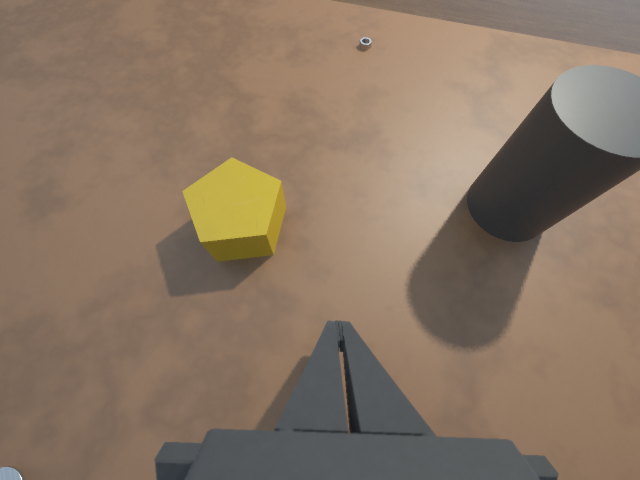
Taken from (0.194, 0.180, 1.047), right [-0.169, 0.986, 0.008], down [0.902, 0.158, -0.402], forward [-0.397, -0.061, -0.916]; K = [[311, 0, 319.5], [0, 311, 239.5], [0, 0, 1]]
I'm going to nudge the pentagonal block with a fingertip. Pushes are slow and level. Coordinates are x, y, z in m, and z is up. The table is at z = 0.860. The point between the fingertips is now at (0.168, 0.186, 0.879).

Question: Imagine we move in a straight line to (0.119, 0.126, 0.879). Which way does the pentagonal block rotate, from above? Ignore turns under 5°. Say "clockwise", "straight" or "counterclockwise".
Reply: straight
